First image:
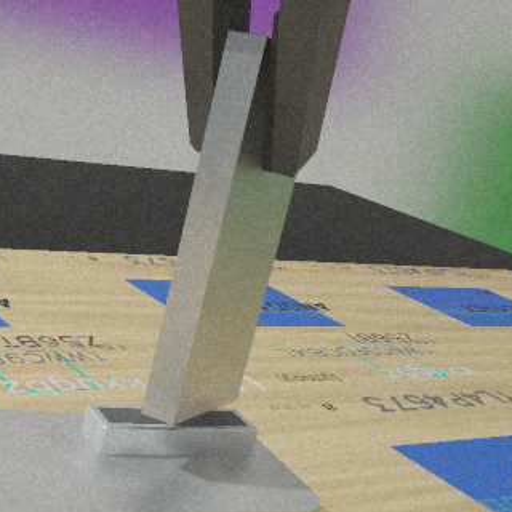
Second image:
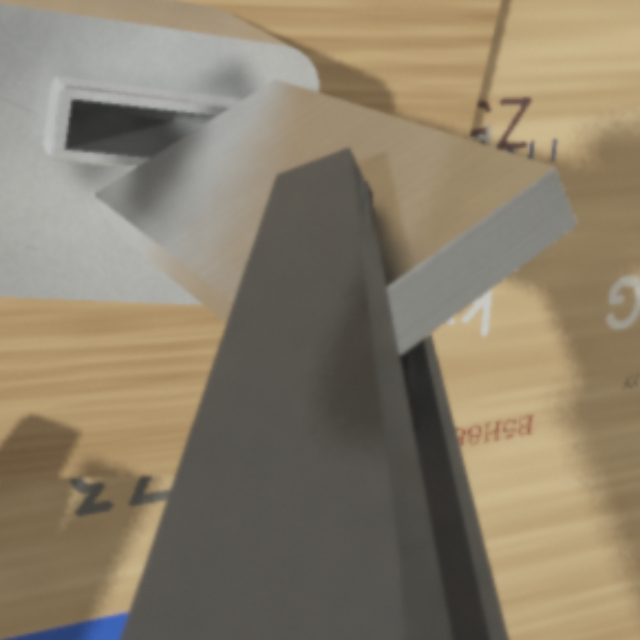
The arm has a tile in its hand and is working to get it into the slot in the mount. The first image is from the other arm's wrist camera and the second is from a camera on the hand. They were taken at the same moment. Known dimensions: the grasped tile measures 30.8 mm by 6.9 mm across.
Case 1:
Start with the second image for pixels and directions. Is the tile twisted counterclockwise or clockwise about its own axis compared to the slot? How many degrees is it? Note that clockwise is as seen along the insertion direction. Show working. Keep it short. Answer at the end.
Across its tip, its midline runs from (105, 214) to (285, 99)
Matched to the slot, that would run from (90, 145) to (295, 164)
So it's rolled about 37° counterclockwise
So: counterclockwise, 37 deg
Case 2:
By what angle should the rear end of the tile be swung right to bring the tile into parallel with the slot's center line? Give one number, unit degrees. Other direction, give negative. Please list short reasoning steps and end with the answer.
Tip at (197, 155)
50 mm back along its center line: (361, 241)
If it were straight, that would be at (334, 282)
The difference has a component of 28.0 px right
At about 8.8 px/mm, that's 28.0 / 8.8 = 3.2 mm
Its rear end leans asin(3.2 / 50) = 4° that way, so its tip points left
So: -4
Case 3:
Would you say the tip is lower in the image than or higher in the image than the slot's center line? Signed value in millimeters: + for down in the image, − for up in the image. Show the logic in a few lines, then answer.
Tip at (197, 155), slot at (177, 136)
Gap along the axis ≈ 3.0 mm
Pushed straight in, it lands at (191, 150)
Its miss has a component of 15.5 px down in the image
Scale that way ≈ 6.76 px/mm
Offset = 15.5 / 6.76 = 2.3 mm
So: 2.3
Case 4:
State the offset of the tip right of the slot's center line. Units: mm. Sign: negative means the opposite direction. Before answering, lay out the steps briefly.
Tip at (197, 155), slot at (177, 136)
Gap along the axis ≈ 3.0 mm
Pushed straight in, it lands at (191, 150)
Its miss has a component of 13.1 px right
Scale that way ≈ 6.84 px/mm
Offset = 13.1 / 6.84 = 1.9 mm
So: 1.9
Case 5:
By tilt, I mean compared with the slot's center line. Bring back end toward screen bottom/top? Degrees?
Toward screen bottom, 5°
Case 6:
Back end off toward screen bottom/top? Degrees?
Toward screen top, 5°
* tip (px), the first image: (191, 407)
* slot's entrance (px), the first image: (173, 416)
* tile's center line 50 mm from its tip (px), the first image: (255, 148)
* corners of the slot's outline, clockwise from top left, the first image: (96, 407), (232, 411), (248, 426), (109, 423)
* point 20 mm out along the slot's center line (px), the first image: (197, 323)
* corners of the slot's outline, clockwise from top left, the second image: (71, 98), (283, 123), (274, 170), (64, 149)
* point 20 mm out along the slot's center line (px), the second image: (220, 175)
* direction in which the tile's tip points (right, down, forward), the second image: [-0.46, -0.25, 0.85]
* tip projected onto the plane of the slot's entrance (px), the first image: (188, 421)
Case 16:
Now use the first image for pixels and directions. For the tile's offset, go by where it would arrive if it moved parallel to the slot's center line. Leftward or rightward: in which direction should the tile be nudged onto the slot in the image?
Leftward
